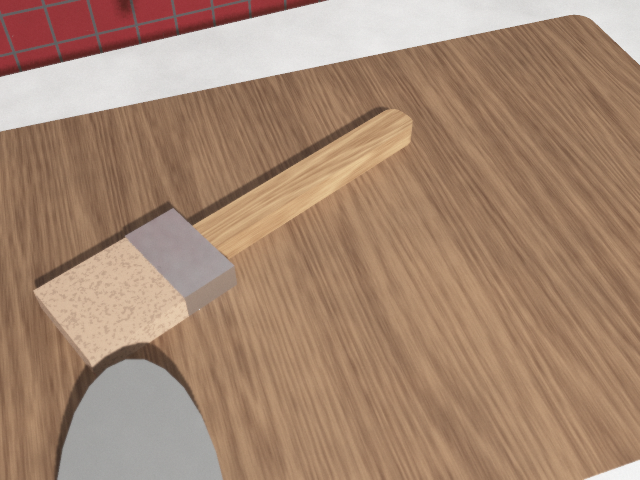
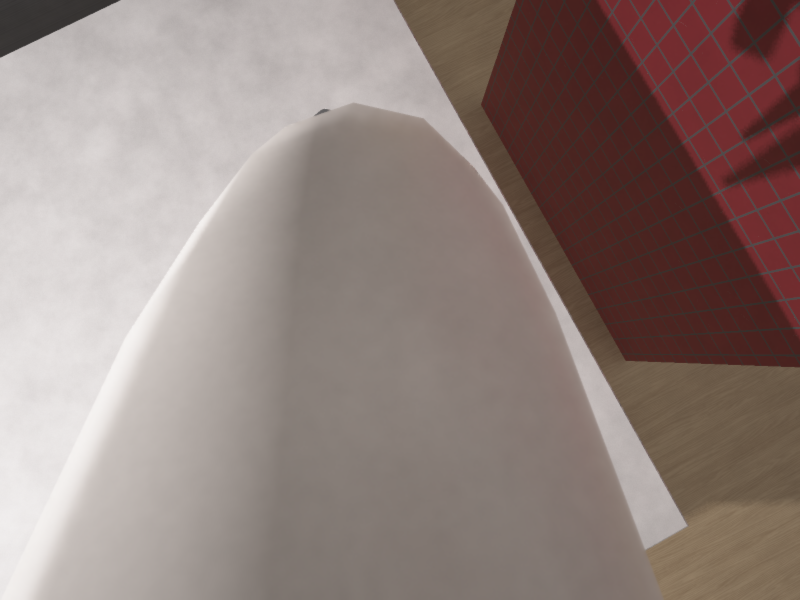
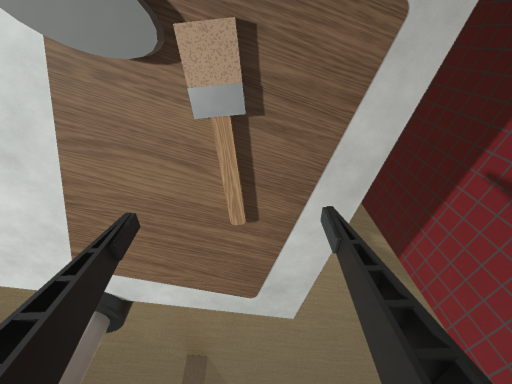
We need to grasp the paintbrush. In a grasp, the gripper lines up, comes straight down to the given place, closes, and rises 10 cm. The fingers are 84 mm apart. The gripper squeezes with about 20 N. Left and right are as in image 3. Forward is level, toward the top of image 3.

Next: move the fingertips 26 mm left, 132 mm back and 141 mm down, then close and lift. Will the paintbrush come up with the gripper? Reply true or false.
false

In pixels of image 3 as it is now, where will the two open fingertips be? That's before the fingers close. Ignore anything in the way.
[189, 229] and [256, 227]
